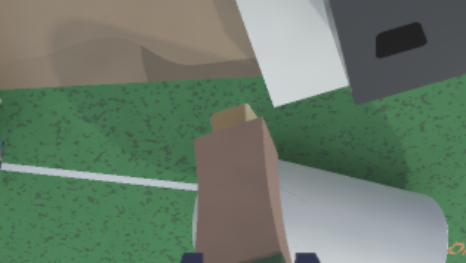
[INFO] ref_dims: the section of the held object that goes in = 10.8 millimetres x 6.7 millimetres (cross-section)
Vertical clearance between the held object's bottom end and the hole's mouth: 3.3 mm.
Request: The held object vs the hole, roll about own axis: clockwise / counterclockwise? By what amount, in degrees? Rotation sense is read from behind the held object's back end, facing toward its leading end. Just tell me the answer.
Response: 3 degrees counterclockwise
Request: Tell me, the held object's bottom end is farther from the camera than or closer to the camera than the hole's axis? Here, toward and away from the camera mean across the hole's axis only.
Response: farther
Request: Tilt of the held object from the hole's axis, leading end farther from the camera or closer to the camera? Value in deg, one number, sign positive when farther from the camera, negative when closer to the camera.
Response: 13
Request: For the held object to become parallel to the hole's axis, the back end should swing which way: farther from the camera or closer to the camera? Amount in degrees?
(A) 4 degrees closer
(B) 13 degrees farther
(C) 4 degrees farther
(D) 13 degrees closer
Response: B
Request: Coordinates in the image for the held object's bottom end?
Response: (233, 119)
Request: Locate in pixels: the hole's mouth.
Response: (399, 40)
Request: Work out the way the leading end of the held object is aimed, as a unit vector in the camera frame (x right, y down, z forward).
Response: [0.00, -0.54, 0.84]
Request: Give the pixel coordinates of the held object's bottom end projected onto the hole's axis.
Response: (404, 49)
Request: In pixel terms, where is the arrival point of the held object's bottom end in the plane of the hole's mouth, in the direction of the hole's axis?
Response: (232, 109)
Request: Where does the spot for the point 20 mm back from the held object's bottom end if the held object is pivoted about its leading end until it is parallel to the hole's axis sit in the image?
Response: (244, 185)
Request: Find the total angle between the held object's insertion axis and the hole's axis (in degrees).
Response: 13
